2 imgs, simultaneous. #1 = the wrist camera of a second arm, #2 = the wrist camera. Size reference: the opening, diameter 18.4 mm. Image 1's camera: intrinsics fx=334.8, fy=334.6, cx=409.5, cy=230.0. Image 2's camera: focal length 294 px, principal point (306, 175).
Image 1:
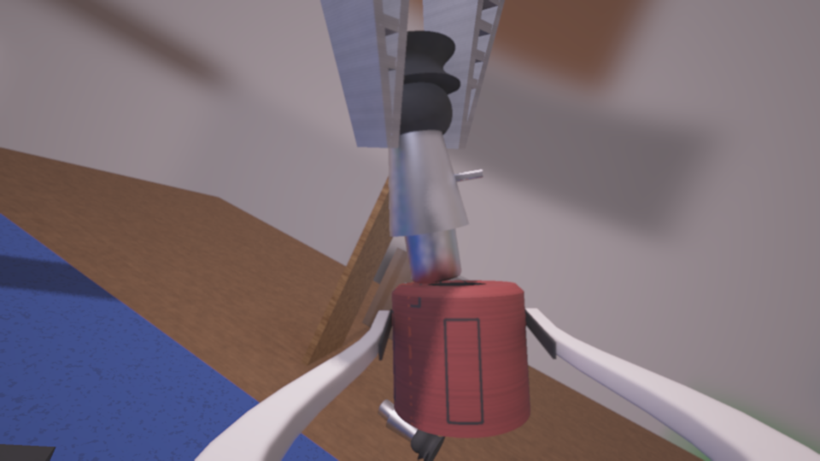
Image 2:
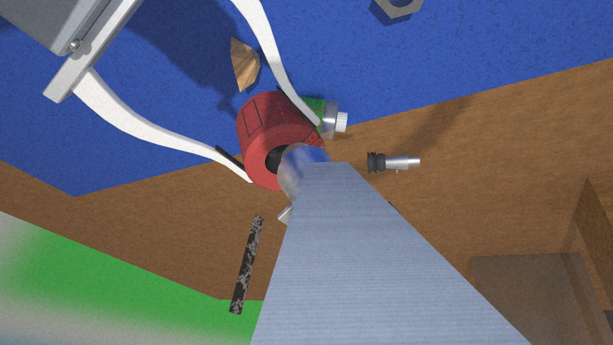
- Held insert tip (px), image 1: (436, 276)
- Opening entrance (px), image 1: (456, 284)
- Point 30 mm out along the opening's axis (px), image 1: (453, 190)
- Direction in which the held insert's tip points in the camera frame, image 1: [0.16, 0.98, 0.07]
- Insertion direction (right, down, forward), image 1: [0.02, 1.00, -0.09]
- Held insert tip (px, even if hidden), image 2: (297, 157)
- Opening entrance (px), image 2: (283, 160)
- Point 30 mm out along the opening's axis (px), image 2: (300, 204)
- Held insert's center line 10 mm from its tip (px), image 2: (302, 167)
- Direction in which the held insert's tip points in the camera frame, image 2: [-0.26, -0.47, 0.84]
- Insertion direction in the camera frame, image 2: [-0.28, -0.64, 0.72]
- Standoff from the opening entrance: 2.4 mm
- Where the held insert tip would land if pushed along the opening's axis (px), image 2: (296, 154)
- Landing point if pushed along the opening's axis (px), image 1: (436, 283)
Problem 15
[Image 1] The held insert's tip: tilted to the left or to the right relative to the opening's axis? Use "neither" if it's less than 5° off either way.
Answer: Right
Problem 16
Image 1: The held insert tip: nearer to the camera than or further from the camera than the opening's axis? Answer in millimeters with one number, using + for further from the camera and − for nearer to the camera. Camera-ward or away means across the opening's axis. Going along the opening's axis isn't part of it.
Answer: 2.2
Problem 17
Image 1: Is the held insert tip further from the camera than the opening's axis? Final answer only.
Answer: Yes
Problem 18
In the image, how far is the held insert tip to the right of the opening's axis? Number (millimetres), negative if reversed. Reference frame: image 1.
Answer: -6.2
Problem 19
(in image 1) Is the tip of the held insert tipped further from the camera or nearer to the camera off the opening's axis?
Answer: Further
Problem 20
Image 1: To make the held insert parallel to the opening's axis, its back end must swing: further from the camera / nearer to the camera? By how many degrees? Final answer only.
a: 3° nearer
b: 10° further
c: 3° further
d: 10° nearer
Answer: b
